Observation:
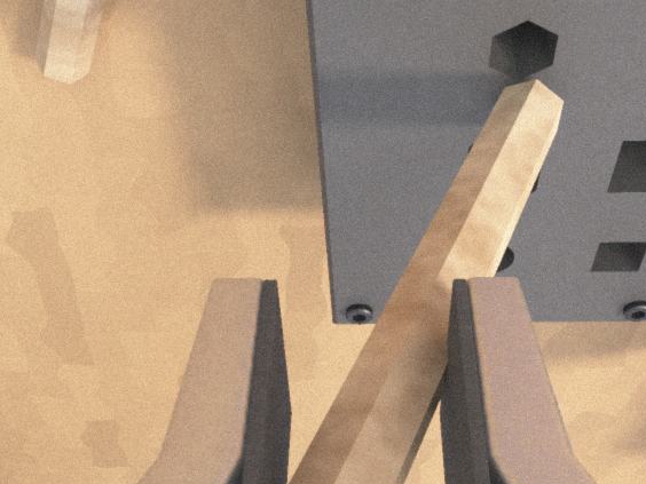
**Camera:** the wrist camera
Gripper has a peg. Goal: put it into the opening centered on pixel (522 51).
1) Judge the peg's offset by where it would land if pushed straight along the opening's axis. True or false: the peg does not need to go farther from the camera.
True
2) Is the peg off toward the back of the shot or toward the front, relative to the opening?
Toward the back
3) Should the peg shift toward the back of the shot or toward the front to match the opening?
Toward the front
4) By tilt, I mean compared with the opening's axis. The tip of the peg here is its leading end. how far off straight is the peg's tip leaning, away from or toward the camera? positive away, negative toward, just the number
+16°
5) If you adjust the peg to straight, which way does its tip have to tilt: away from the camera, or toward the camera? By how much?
Toward the camera, 16 degrees
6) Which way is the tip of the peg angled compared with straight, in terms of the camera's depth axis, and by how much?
Away from the camera, 16°
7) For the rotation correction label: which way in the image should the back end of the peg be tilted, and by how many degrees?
Right, 19°
